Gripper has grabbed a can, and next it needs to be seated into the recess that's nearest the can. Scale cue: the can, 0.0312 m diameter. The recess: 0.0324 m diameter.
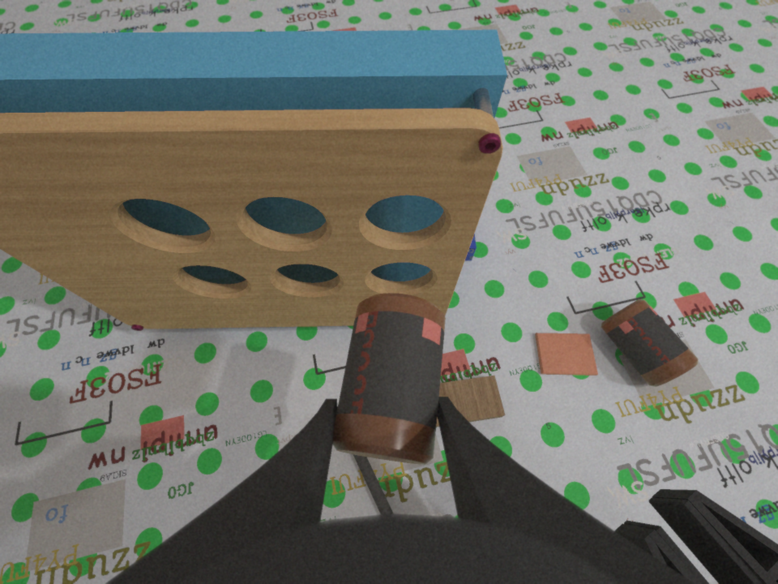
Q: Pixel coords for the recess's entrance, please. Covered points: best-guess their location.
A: [404, 225]
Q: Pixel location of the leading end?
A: [401, 310]
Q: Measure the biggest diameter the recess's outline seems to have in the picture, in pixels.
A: 82
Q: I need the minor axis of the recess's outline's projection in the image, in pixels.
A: 48
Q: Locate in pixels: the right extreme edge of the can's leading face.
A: [440, 314]
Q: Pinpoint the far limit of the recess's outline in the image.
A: [405, 247]
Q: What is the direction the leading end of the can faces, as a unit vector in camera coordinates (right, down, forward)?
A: [0.14, -0.89, 0.42]
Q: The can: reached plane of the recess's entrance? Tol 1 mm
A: no
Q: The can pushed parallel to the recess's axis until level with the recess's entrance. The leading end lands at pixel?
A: [398, 224]
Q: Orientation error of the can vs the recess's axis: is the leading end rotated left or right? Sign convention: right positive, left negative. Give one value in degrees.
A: 9
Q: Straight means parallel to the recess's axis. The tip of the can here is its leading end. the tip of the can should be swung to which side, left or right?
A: left
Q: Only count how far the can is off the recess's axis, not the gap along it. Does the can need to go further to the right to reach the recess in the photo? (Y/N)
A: Y
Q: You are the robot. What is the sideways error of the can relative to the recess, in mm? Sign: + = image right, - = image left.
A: -2.5 mm
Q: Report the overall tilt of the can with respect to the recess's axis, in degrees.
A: 9
